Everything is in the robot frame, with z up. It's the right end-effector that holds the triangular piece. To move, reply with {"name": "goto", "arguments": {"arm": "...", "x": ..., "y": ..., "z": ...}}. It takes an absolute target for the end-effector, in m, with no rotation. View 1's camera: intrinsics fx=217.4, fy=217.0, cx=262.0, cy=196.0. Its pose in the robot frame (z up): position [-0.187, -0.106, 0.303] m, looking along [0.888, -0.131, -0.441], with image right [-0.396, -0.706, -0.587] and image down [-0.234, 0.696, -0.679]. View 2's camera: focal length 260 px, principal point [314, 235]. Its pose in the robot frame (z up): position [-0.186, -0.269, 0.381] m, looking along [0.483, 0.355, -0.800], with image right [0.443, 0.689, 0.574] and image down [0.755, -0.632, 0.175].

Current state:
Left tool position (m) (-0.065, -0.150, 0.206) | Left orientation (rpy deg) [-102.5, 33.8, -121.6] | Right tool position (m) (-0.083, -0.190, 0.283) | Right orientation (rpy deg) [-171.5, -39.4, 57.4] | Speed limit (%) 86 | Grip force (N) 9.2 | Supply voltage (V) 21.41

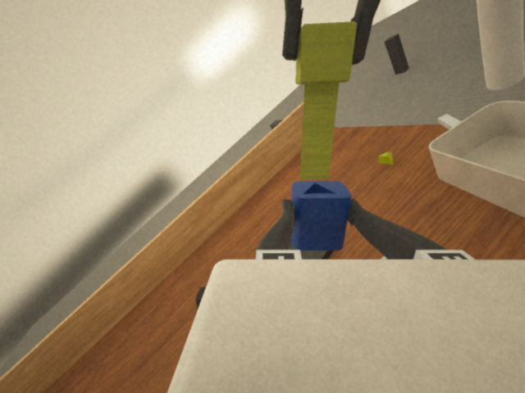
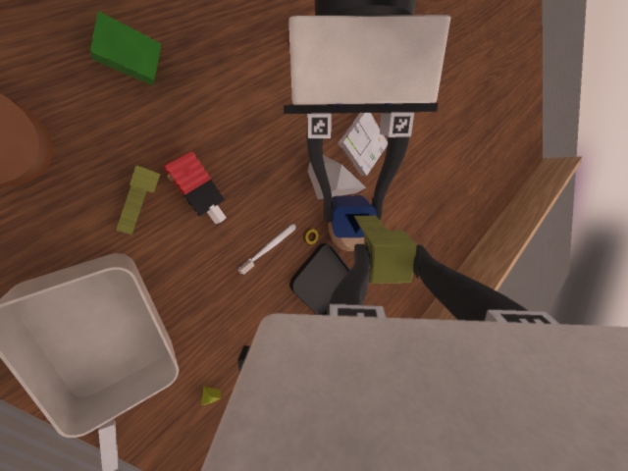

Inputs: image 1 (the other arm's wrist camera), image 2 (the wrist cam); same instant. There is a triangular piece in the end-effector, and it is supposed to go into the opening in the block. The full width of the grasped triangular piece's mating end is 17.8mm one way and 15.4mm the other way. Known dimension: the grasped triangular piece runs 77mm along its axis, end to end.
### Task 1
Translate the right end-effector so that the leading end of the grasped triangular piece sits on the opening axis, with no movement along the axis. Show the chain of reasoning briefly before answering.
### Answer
Now at (-0.083, -0.190, 0.283)
Move by (0.000, -0.004, -0.003)
x: -0.083 + 0.000 = -0.083
y: -0.190 - 0.004 = -0.194
z: 0.283 - 0.003 = 0.280
Answer: {"name": "goto", "arguments": {"arm": "right", "x": -0.083, "y": -0.194, "z": 0.280}}
